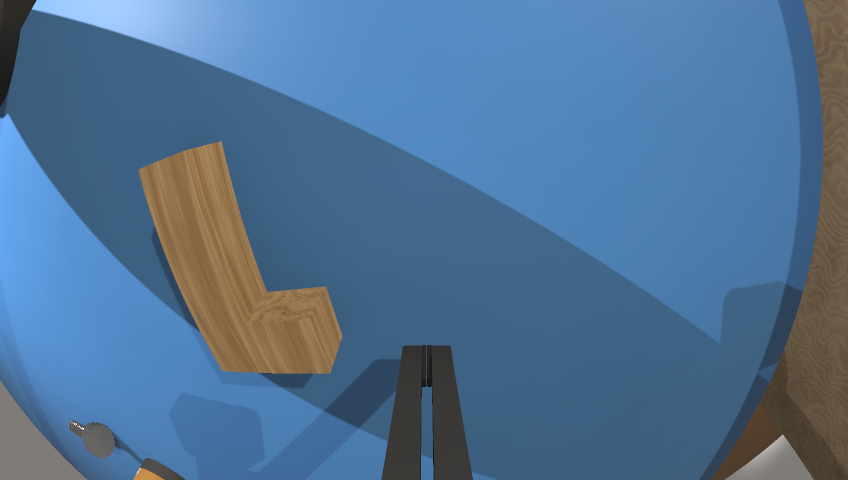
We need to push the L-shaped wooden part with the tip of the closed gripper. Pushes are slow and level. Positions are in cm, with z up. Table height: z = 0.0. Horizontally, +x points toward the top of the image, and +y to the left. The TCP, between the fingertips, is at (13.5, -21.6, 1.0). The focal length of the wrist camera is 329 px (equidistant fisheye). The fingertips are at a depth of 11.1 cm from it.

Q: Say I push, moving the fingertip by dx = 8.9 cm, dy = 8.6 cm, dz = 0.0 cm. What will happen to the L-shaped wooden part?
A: It slides, and turns counterclockwise by about 10° (seen from above).

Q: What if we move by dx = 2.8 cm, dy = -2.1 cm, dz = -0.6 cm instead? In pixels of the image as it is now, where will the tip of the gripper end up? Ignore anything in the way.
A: (490, 271)

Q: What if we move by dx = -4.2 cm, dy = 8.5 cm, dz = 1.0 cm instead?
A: (238, 418)

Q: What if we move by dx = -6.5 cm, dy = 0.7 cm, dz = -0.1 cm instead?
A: (412, 444)

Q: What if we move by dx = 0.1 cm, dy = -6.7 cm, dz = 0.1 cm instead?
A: (601, 338)

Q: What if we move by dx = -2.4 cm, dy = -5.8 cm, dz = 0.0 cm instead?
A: (565, 385)

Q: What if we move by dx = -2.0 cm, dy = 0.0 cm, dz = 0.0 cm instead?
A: (426, 386)
